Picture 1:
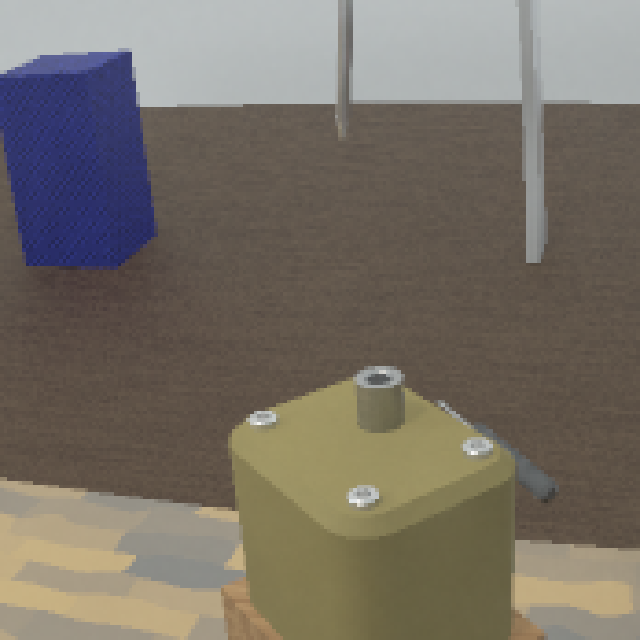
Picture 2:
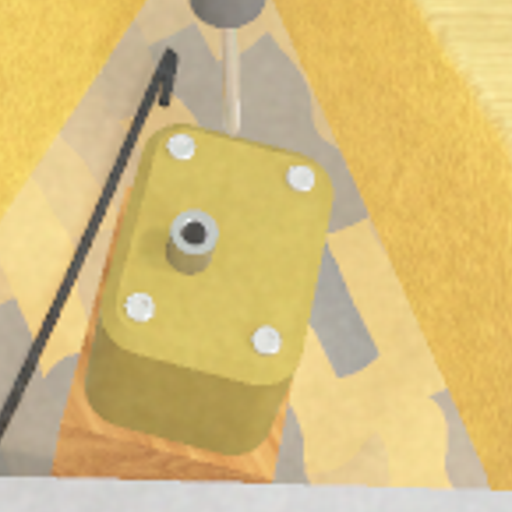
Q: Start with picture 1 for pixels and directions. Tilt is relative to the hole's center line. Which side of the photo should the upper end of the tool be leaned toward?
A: The left.

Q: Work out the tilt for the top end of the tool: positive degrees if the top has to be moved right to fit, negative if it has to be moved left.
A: -7°

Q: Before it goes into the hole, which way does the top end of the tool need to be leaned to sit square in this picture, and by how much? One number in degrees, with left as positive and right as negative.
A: 7°

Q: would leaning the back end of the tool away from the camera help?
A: no

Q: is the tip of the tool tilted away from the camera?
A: no

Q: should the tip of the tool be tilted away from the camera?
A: yes

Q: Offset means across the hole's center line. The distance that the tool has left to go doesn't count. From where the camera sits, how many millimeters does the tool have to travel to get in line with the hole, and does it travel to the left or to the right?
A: 2.4 mm, to the right

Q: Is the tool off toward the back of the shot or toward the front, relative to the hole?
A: Toward the back
